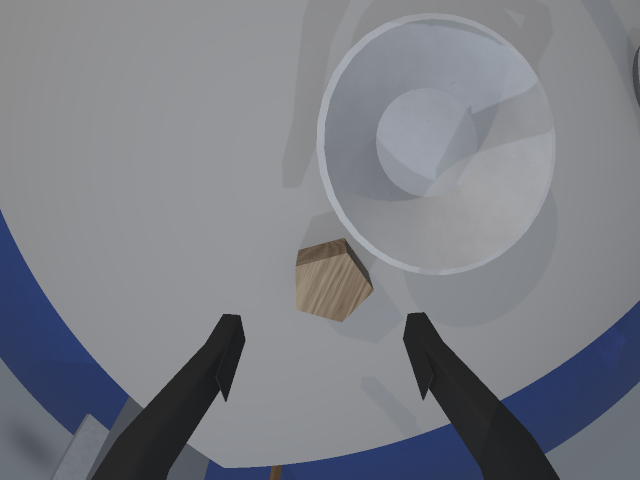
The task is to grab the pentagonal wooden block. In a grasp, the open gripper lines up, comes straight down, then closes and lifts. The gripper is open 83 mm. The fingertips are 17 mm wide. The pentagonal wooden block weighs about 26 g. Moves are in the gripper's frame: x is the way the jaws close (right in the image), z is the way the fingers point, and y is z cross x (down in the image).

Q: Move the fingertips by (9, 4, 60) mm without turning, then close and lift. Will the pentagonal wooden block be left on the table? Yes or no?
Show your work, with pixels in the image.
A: Open fingertips: (277, 277) and (396, 276)
Their height above the table: 6 mm
Way in: clear.
The fingers overlap it by 18 mm from their tips.
Width at the pads: 49 mm
Once gripped, the pads press on it head-on.
Weight: about 26 g
Center of mass: (330, 280), 2 mm horizontally from the middle of where it's gripped
The pads can hold that.
Answer: No
